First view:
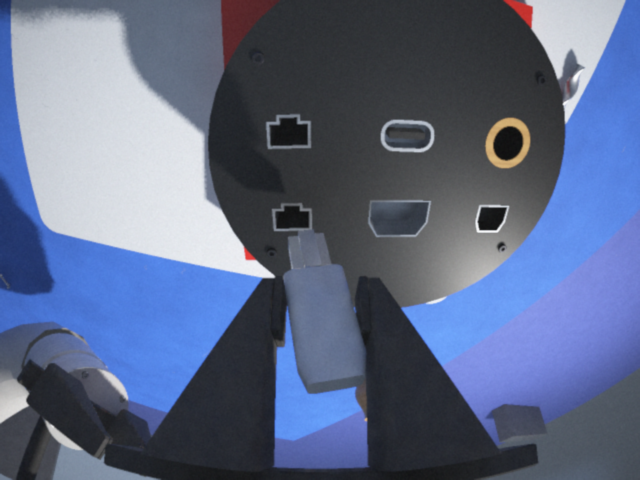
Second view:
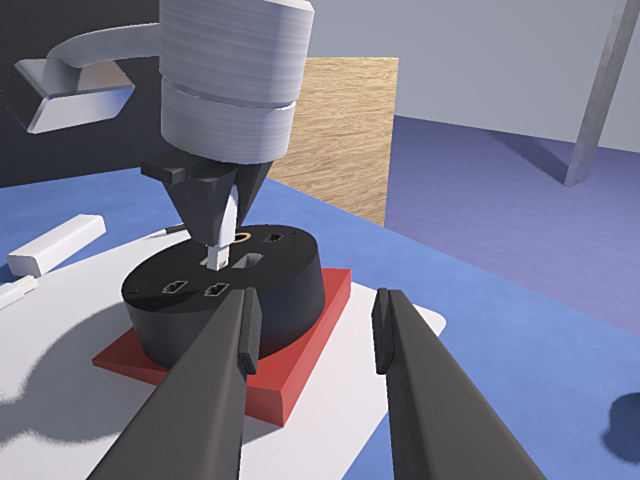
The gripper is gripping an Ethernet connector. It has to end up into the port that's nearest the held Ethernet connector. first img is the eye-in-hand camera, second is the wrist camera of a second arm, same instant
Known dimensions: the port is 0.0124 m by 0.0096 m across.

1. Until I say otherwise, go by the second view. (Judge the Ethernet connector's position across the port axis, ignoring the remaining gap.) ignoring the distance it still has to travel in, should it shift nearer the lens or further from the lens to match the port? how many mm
nearer the lens, 3.4 mm
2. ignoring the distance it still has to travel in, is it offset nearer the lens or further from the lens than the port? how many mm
further from the lens, 3.4 mm
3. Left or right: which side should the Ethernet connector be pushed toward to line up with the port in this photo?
left
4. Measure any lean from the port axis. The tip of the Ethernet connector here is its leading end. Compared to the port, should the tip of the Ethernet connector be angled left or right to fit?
Right.
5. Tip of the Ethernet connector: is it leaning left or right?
Left.
